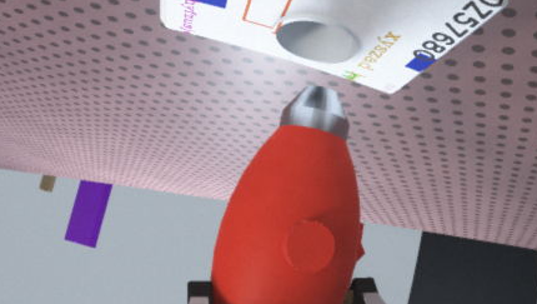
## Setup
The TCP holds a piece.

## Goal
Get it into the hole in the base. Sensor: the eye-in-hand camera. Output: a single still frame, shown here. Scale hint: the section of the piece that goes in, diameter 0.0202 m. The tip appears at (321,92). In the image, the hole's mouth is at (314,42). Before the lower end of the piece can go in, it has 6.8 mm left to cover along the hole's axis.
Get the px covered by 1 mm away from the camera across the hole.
1.8
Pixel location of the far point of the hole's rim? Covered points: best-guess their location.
(311,60)
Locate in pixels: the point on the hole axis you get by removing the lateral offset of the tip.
(310,64)
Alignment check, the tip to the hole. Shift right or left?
Left
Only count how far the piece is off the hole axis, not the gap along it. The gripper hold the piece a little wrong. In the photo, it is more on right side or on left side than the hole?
Right side
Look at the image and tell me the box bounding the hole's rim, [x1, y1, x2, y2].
[275, 20, 352, 62]
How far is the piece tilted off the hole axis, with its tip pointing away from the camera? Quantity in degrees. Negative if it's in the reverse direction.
-5.0
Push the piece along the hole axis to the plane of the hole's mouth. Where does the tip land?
(324,72)
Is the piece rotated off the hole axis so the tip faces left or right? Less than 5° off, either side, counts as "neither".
neither
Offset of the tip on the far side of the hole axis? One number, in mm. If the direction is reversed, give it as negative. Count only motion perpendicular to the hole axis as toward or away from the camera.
+16.2
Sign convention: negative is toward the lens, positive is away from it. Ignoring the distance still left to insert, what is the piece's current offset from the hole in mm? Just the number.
16.2
